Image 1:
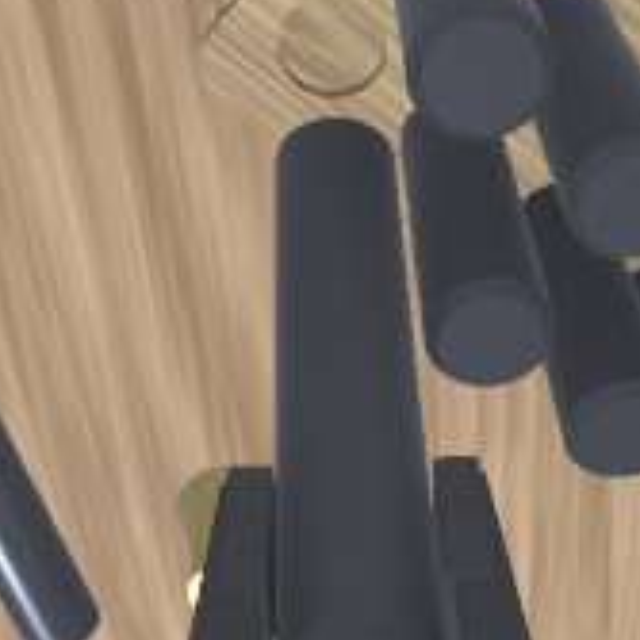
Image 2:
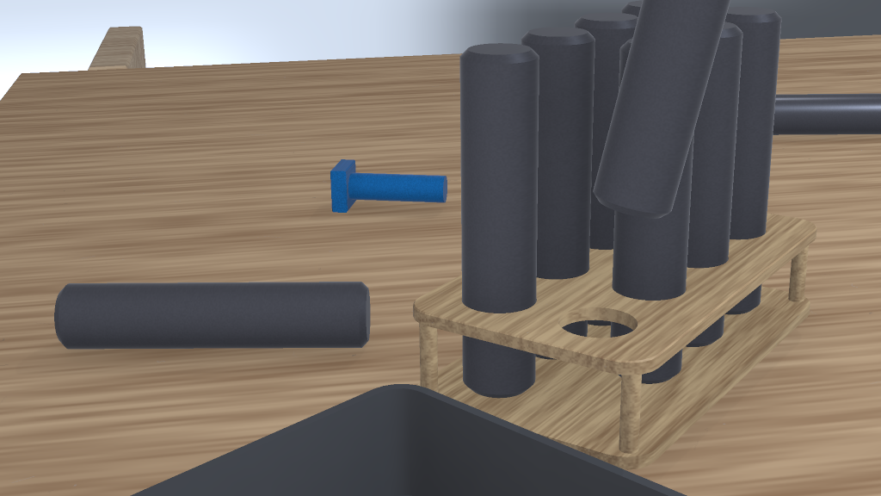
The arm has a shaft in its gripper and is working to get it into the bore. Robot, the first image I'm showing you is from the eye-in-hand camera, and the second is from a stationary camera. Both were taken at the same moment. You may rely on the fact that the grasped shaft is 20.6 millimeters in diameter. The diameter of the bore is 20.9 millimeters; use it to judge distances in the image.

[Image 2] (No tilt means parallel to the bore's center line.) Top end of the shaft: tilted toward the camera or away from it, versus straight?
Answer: Away

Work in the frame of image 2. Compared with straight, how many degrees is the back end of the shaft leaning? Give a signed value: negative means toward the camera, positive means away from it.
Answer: +4.6°

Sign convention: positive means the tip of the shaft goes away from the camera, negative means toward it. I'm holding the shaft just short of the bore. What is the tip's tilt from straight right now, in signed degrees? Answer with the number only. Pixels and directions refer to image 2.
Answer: -4.6

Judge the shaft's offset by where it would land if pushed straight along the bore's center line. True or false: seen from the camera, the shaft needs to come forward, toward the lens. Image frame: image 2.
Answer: True

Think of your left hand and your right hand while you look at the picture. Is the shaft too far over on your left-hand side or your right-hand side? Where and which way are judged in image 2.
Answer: It's too far over on the right-hand side.

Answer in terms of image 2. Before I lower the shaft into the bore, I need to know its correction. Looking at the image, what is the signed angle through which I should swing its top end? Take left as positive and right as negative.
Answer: 12.6°
